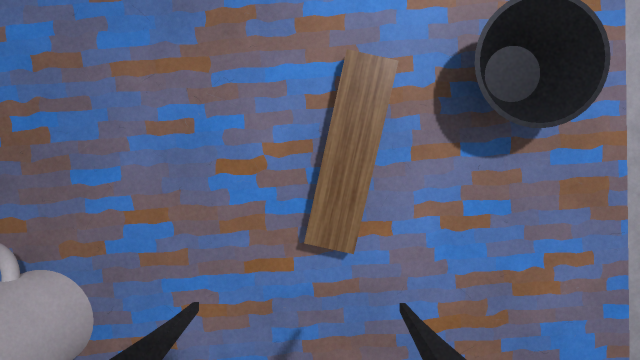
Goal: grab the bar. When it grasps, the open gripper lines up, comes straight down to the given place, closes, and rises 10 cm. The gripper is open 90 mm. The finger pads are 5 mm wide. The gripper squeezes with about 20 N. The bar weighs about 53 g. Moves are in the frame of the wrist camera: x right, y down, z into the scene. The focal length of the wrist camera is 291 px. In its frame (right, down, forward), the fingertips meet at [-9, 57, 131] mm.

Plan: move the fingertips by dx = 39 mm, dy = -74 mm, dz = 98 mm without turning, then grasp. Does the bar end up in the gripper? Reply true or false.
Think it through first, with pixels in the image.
Open fingertips: [299, 158] and [414, 158]
Their height above the table: 6 mm
Way in: clear.
The fingers overlap it by 9 mm from their tips.
Width at the pads: 40 mm
Once gripped, the pads press on it about 10° from head-on.
Weight: about 53 g
Center of mass: [349, 154], 3 mm horizontally from the middle of where it's gripped
The pads can hold that.
Answer: true

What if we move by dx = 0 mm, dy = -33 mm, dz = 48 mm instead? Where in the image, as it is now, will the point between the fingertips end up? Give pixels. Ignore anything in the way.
[304, 218]
